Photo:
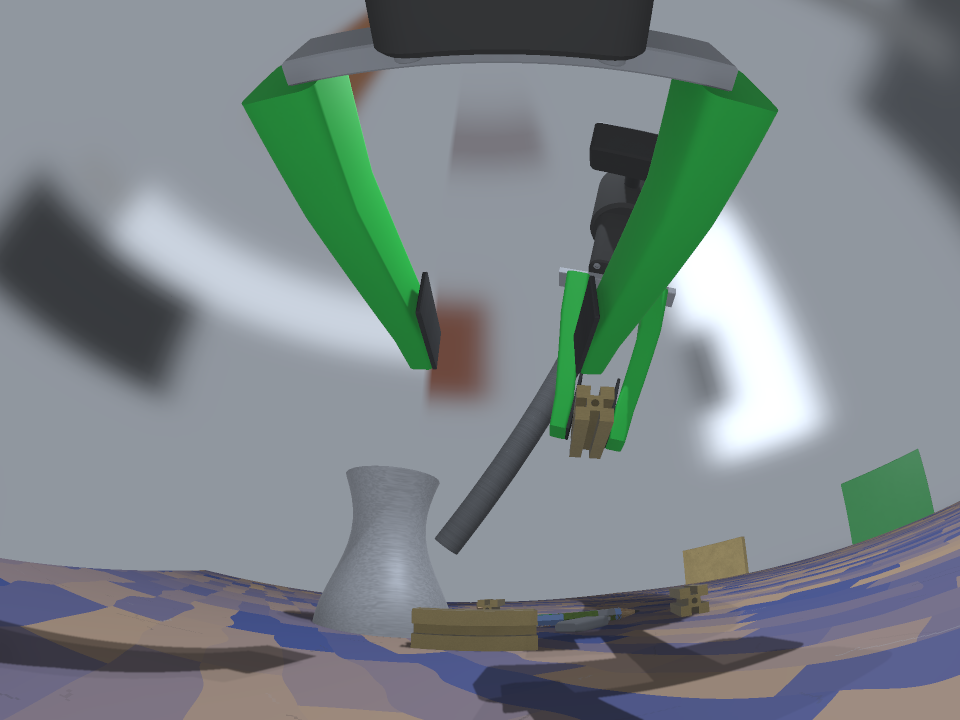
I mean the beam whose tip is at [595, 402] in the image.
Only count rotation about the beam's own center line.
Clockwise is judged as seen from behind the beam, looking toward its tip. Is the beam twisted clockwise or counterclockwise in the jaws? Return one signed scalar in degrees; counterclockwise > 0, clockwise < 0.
-9.6
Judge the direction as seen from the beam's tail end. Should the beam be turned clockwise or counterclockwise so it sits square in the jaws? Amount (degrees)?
Counterclockwise, 9.6°
